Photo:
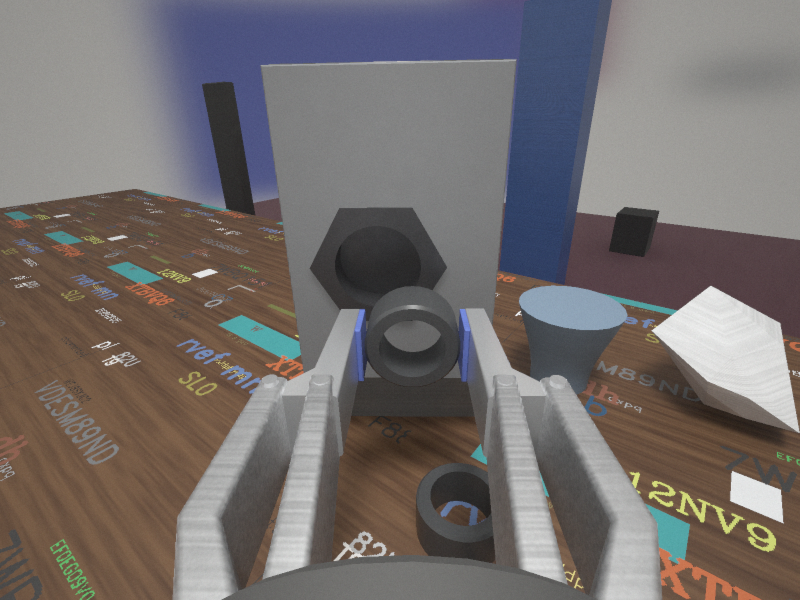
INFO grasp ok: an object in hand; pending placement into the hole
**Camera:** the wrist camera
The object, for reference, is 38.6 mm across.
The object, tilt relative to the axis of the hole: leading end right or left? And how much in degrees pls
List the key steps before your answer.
Leading end at (412, 326)
10 mm back along its center line: (412, 337)
If it were straight, that would be at (412, 337)
The difference has a component of 0.2 px left
At about 2.38 px/mm, that's 0.2 / 2.38 = 0.1 mm
Its tail end leans asin(0.1 / 10) = 1° that way, so its leading end points right
=> right, 1°
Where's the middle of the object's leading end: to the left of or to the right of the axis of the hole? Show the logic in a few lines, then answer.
Leading end at (412, 326), hole at (377, 268)
Gap along the axis ≈ 14.6 mm
Pushed straight in, it lands at (412, 311)
Its miss has a component of 38.1 px right
Scale that way ≈ 2.16 px/mm
Offset = 38.1 / 2.16 = 17.6 mm
=> right
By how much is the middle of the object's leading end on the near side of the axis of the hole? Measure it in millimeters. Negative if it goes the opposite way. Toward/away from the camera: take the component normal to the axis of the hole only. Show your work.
Leading end at (412, 326), hole at (377, 268)
Gap along the axis ≈ 14.6 mm
Pushed straight in, it lands at (412, 311)
Its miss has a component of 40.1 px to the far side
Scale that way ≈ 1.98 px/mm
Offset = 40.1 / 1.98 = 20.3 mm
=> -20.3
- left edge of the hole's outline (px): (335, 264)
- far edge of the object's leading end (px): (408, 362)
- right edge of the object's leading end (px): (455, 330)
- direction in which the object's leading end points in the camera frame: [0.03, -0.43, 0.90]
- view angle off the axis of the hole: 21°
